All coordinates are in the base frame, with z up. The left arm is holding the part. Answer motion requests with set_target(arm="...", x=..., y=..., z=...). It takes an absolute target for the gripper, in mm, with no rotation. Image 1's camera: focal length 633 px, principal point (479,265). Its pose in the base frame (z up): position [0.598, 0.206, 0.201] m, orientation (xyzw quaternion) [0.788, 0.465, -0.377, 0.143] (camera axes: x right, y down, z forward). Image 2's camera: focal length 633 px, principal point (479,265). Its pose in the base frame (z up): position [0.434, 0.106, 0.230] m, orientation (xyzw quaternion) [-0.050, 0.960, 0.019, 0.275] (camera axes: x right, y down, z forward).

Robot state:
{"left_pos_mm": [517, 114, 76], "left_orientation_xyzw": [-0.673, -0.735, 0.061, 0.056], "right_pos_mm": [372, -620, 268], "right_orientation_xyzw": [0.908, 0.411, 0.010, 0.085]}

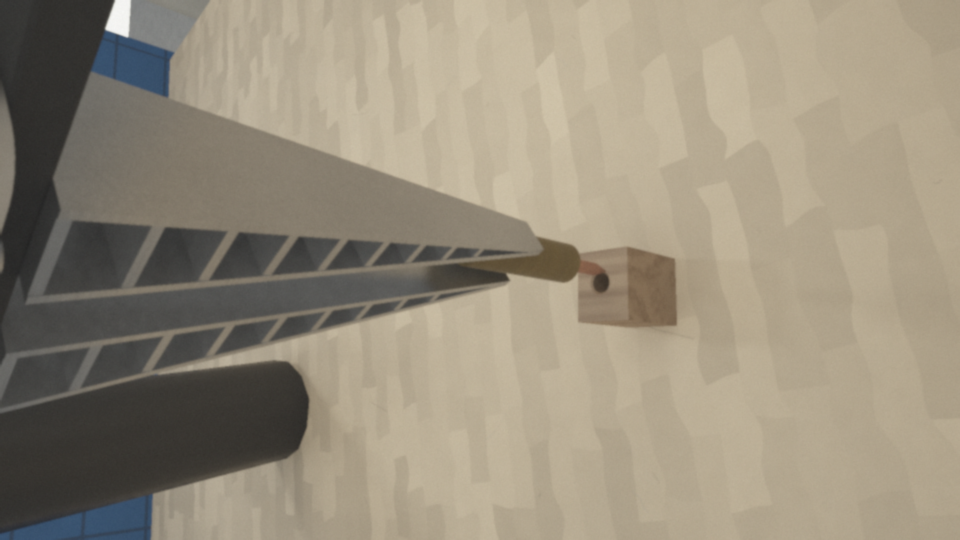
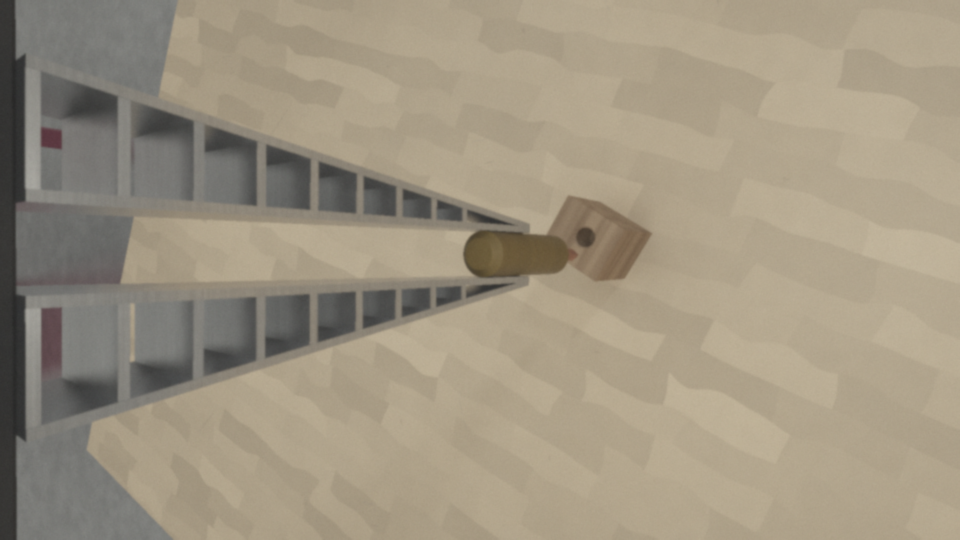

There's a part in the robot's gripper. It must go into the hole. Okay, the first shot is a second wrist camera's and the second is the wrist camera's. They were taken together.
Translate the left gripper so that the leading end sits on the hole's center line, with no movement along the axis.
set_target(arm="left", x=517, y=108, z=76)
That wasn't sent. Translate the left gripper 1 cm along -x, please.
set_target(arm="left", x=507, y=114, z=76)
